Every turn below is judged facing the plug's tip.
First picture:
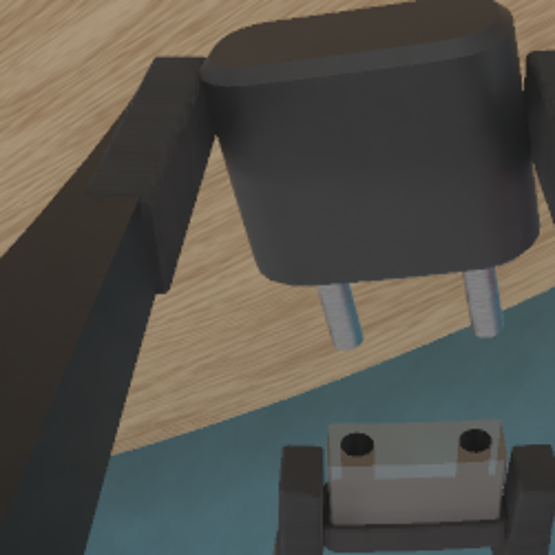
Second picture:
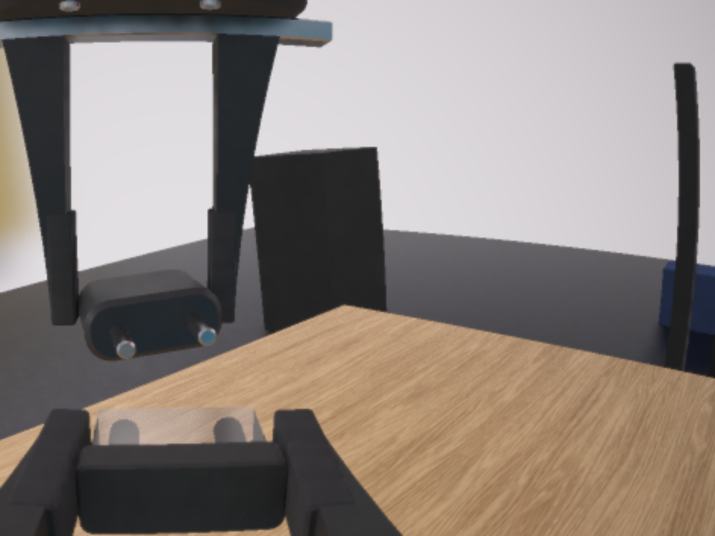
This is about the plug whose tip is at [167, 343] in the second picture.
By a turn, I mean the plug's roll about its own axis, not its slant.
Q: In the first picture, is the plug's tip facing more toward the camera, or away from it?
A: Away
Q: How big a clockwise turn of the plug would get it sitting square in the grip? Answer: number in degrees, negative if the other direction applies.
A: 6
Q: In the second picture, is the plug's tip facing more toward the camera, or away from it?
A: Toward
